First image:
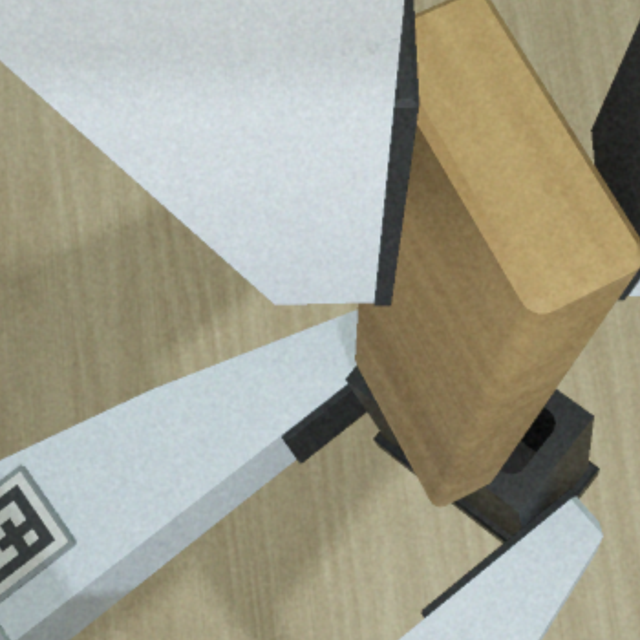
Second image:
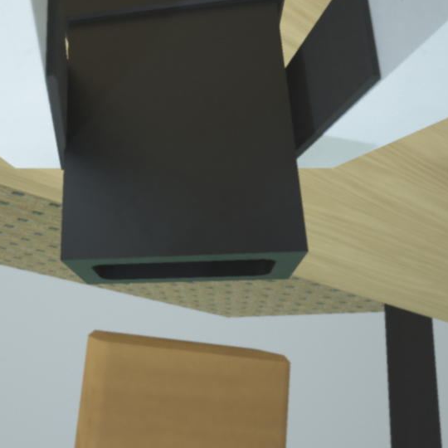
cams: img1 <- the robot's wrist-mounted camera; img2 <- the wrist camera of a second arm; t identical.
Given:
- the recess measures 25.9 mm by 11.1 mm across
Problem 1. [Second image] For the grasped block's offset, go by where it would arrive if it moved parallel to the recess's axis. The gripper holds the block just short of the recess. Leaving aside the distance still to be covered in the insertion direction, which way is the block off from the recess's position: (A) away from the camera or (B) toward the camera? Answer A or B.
B
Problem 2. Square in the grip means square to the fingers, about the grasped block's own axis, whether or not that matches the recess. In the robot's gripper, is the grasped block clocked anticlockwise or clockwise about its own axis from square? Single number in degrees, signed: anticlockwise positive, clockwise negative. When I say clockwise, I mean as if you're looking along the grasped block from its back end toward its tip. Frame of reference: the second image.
25
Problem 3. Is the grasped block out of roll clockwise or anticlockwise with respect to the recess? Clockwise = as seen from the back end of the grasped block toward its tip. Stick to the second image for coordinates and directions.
Clockwise
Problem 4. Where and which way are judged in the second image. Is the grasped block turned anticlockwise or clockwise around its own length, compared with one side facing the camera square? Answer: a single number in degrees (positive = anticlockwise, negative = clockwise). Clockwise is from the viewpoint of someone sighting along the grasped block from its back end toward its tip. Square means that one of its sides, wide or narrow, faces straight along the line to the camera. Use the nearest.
-21
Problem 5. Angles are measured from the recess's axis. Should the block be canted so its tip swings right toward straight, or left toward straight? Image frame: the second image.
Left
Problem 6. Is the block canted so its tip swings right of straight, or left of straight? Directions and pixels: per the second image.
Right
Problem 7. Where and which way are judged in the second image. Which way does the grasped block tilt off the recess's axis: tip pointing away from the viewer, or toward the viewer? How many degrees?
8 degrees toward
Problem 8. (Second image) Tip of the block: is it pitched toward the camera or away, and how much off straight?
Toward, 8°
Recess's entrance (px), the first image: (466, 397)
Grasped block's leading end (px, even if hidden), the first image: (423, 416)
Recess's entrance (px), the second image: (181, 270)
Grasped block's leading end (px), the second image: (187, 342)
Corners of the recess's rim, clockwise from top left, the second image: (88, 264), (278, 258), (269, 275), (102, 280)
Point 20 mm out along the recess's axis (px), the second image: (187, 415)
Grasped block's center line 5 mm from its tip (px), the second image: (183, 382)
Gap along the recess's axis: 10.9 mm
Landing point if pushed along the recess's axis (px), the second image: (183, 258)
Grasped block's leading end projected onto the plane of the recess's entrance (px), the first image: (432, 434)
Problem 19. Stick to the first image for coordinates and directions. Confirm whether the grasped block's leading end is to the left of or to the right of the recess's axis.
Left
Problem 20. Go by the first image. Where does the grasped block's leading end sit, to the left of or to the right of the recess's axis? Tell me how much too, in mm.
5.2 mm left
